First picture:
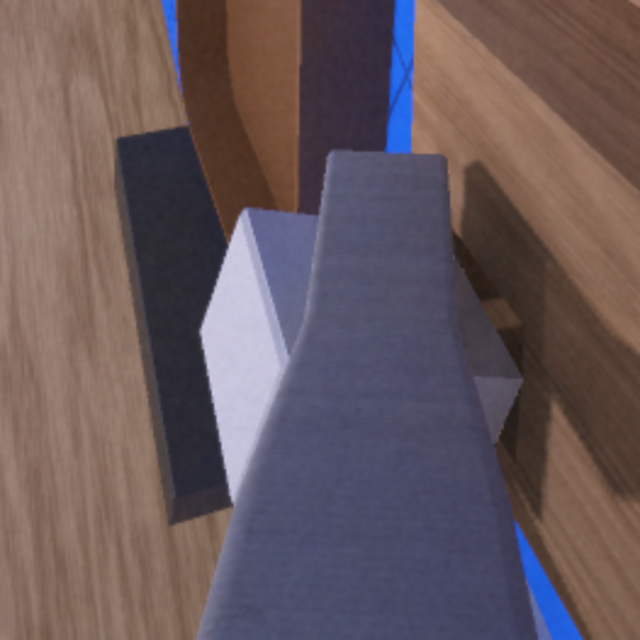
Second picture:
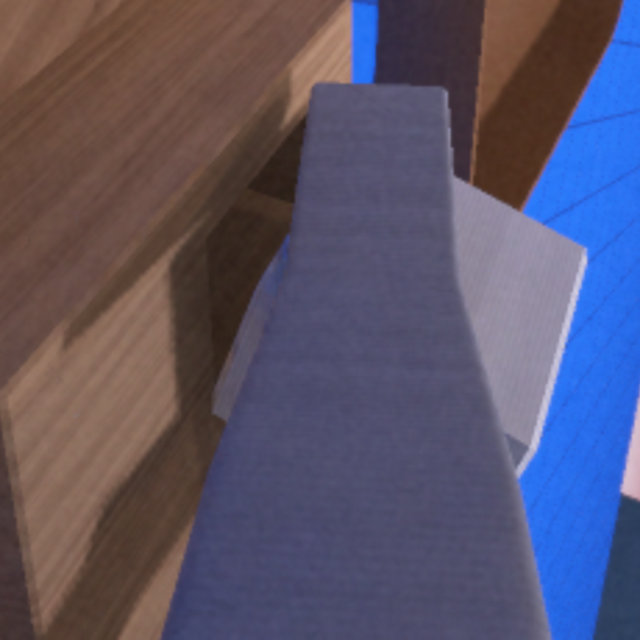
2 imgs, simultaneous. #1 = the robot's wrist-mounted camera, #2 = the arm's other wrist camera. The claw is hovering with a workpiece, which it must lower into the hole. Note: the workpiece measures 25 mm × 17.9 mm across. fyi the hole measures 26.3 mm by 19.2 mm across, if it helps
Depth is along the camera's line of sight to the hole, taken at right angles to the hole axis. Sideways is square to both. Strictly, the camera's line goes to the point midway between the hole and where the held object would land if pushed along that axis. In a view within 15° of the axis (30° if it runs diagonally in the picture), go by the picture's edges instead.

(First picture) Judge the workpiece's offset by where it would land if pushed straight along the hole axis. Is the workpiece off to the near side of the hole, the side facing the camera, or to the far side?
near
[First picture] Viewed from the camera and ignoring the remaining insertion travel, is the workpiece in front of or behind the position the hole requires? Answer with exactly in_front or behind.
in_front
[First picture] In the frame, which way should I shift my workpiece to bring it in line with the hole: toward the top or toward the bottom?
top
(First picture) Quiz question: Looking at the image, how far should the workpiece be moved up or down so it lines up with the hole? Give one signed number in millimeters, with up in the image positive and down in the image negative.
+4.0 mm
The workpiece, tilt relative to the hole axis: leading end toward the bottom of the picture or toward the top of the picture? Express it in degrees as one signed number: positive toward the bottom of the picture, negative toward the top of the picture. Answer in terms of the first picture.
15
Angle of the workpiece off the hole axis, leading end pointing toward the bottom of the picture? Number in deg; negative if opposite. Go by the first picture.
15
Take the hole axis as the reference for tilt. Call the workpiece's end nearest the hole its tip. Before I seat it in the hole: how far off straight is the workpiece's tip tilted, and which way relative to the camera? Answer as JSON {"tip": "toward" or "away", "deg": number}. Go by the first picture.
{"tip": "away", "deg": 11}
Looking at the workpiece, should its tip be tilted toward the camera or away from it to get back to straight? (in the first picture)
toward
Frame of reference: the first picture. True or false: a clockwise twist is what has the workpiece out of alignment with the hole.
True
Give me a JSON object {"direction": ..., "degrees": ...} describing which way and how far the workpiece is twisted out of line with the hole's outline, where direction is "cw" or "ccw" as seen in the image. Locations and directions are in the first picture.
{"direction": "cw", "degrees": 2}
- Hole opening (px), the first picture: [468, 319]
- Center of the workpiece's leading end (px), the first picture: [457, 360]
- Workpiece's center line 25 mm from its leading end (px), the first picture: [256, 348]
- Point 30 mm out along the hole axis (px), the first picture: [227, 384]
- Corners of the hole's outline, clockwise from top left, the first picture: [427, 192], [524, 327], [515, 465], [423, 312]
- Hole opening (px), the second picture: [276, 226]
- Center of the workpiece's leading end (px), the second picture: [285, 257]
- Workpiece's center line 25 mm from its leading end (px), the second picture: [509, 386]
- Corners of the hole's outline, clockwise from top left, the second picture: [330, 83], [331, 217], [214, 387], [205, 237]
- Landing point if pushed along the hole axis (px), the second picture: [254, 246]
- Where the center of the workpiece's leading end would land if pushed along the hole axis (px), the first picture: [484, 352]
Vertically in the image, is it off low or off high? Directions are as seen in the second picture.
Low
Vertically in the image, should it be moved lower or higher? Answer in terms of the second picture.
Higher
